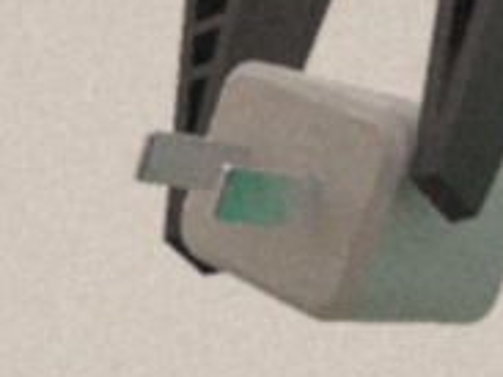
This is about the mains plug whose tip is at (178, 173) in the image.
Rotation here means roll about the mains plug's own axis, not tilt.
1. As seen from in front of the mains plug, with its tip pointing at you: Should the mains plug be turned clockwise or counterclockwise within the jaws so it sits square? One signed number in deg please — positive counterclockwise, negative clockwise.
31
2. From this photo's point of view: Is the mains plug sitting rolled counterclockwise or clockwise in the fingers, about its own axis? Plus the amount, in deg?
31° clockwise
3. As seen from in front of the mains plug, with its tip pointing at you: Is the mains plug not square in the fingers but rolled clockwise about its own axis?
yes
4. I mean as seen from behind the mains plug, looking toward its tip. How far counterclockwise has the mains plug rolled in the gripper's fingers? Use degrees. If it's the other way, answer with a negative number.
31
